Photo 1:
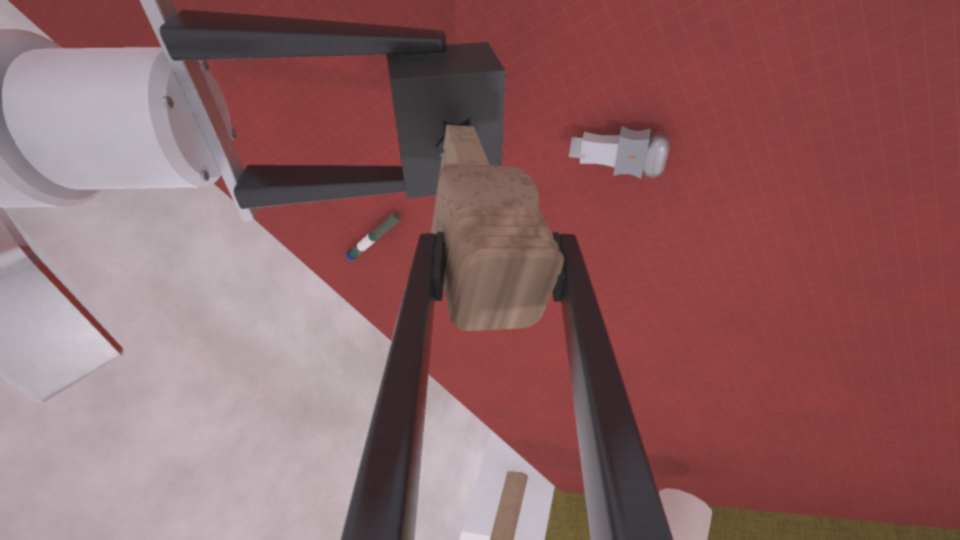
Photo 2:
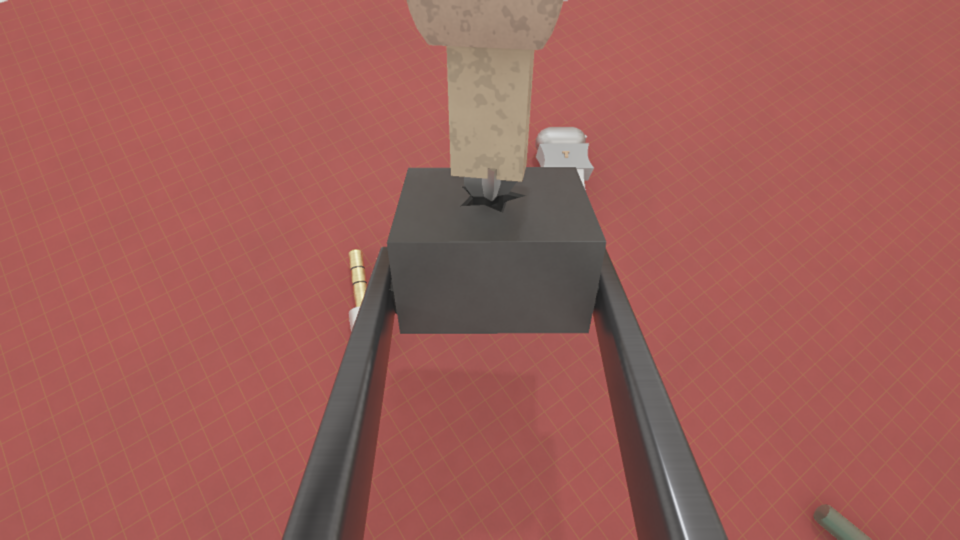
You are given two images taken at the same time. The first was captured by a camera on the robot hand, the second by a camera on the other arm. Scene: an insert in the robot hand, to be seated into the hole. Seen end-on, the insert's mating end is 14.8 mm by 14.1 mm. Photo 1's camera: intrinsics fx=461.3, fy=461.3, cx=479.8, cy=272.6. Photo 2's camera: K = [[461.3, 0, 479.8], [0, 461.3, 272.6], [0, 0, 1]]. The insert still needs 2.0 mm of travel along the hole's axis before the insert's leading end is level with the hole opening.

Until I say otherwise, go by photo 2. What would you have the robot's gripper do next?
Turn the insert 10.7° counterclockwise, as seen from its back end. Shift the insert 1.9 mm to the far side. Then guide it straight in.
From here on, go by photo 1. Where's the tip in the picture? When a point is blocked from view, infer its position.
[454, 139]
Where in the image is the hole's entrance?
[457, 137]
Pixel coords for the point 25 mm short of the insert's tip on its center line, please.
[465, 172]
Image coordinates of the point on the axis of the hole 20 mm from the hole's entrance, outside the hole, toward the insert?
[466, 162]
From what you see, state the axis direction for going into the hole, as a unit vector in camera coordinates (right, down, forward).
[-0.21, -0.70, 0.69]
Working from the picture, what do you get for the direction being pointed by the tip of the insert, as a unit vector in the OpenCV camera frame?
[-0.21, -0.70, 0.68]
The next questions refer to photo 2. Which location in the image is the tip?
[489, 192]
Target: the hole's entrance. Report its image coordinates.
[490, 195]
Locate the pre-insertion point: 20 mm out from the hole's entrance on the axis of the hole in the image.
[491, 127]
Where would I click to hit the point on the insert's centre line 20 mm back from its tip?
[490, 122]
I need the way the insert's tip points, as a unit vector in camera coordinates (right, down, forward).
[-0.01, 0.80, 0.60]
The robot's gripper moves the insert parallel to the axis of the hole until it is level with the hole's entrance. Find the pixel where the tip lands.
[489, 198]
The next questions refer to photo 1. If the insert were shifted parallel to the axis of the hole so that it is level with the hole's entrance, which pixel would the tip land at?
[453, 136]
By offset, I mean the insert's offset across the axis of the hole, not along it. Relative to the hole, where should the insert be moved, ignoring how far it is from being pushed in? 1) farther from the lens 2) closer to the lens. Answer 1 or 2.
1
